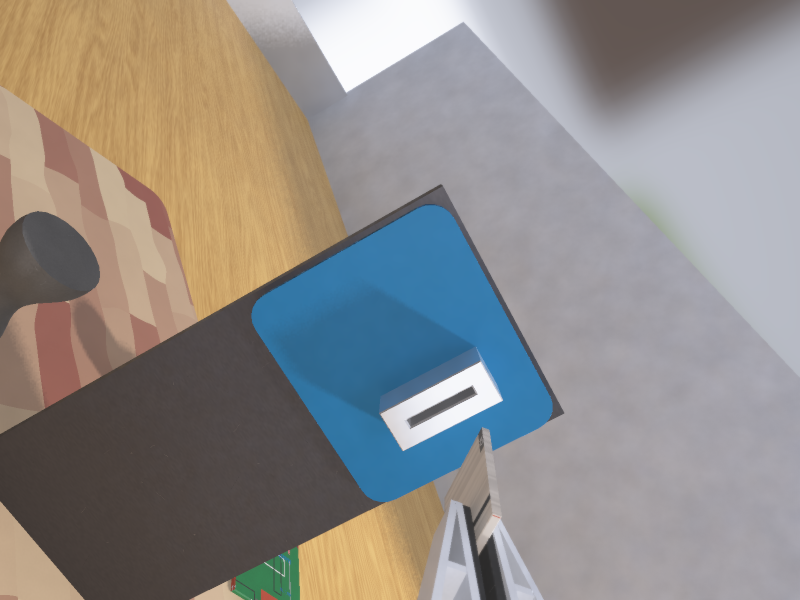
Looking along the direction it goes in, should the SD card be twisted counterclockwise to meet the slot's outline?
No.
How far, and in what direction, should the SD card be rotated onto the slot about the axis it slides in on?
38.5 degrees clockwise
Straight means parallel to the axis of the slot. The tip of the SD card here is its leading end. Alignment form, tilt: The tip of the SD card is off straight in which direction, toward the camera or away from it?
The tip is off straight by 4.2° toward the camera.
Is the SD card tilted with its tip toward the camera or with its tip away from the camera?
It's tilted 4.2° with its tip toward the camera.
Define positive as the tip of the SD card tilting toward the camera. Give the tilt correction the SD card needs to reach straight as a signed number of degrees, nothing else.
-4.2
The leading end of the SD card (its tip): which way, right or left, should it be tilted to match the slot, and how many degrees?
Left, 4.2°
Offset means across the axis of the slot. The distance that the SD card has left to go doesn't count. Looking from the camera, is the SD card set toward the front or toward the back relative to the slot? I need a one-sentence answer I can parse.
It is set toward the front.
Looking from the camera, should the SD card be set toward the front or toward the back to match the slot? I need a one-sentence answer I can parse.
It should be set toward the back.
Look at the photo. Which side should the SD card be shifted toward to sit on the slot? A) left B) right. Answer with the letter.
A
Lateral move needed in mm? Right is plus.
-5 mm
